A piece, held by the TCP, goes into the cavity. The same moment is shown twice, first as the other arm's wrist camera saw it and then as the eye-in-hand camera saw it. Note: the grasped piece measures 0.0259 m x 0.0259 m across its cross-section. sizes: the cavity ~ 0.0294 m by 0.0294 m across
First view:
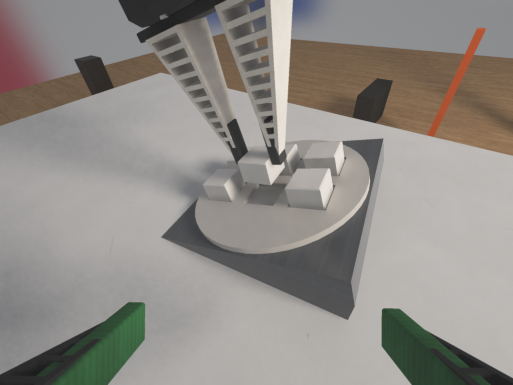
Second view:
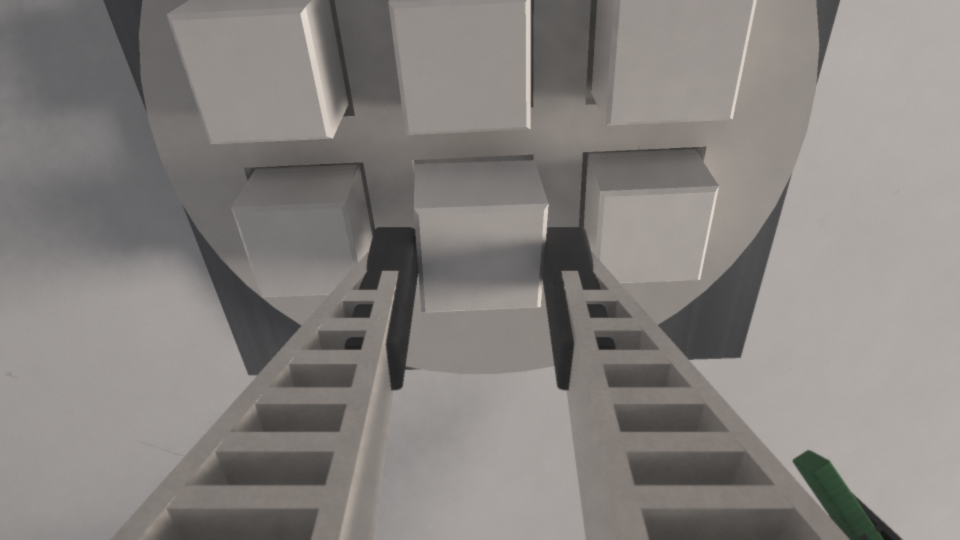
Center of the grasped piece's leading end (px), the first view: [264, 175]
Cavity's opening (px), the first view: [265, 193]
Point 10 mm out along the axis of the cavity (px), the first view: [261, 183]
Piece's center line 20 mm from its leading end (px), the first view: [259, 154]
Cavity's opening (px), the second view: [475, 209]
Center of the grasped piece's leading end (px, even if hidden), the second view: [475, 211]
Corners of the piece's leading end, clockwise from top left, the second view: [419, 165], [529, 162], [524, 252], [425, 256]
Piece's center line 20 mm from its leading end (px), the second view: [481, 261]
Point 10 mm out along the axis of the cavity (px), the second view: [475, 231]
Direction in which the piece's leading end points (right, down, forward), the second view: [-0.07, -0.59, 0.81]
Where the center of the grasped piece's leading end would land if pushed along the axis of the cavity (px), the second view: [475, 183]
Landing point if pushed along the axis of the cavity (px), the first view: [269, 187]

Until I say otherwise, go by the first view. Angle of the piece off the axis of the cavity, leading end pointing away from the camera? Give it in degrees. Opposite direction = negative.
3

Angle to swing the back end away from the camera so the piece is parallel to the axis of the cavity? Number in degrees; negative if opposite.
3

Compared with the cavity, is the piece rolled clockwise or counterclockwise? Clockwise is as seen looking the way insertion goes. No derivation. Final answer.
Clockwise

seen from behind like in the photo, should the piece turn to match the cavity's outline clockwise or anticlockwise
anticlockwise

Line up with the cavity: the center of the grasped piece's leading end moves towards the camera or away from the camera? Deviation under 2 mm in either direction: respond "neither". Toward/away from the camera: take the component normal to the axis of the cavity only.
Towards

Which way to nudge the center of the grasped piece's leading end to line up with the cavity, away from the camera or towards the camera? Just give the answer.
Towards

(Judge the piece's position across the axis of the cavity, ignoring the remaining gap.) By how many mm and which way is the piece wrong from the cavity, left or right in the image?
4.8 mm right

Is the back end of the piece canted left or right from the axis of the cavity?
Right

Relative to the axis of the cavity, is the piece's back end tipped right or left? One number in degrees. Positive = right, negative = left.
3
